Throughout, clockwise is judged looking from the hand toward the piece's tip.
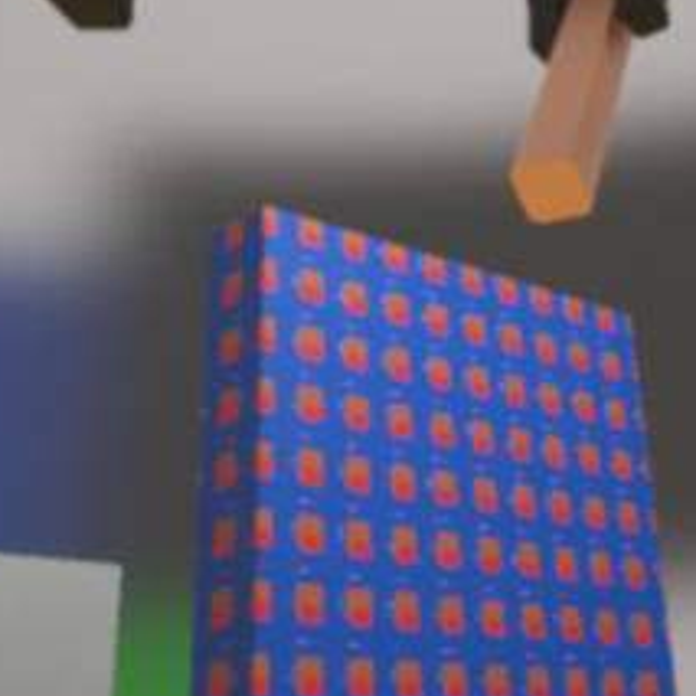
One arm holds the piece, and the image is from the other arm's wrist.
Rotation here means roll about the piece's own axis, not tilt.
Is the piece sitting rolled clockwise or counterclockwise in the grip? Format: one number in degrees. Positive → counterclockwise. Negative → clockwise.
+9
